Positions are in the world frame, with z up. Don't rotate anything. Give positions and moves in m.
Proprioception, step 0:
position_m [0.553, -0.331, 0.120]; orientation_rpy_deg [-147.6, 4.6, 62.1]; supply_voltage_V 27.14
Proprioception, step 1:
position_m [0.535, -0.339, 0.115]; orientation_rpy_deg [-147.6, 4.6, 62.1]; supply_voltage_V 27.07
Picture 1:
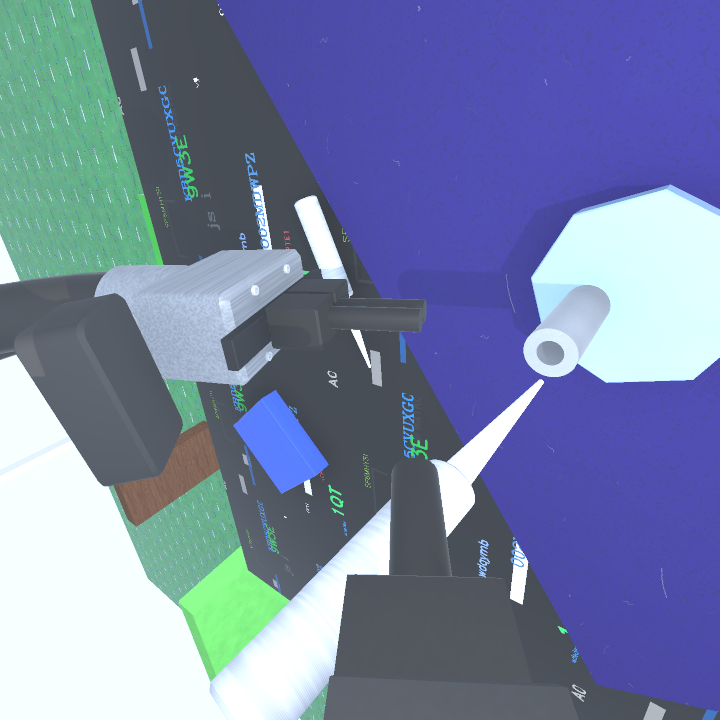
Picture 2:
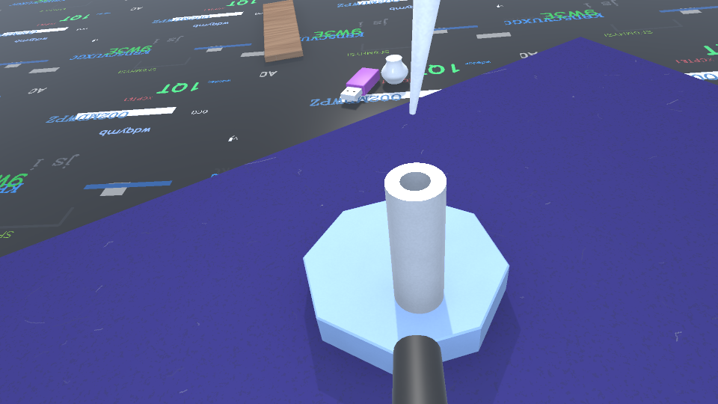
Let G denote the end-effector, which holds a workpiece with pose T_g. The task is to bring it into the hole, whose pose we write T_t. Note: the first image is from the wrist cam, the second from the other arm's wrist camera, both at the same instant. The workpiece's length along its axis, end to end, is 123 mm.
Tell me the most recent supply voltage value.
27.07 V
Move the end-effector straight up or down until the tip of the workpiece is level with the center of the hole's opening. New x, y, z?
[0.535, -0.339, 0.092]
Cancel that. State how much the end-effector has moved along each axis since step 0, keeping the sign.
[-0.018, -0.008, -0.005]
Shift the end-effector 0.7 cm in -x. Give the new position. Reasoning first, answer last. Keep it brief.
Now at [0.535, -0.339, 0.115]
Move by [-0.007, 0.000, 0.000]
x: 0.535 - 0.007 = 0.528
y: -0.339 + 0.000 = -0.339
z: 0.115 + 0.000 = 0.115
Final answer: [0.528, -0.339, 0.115]
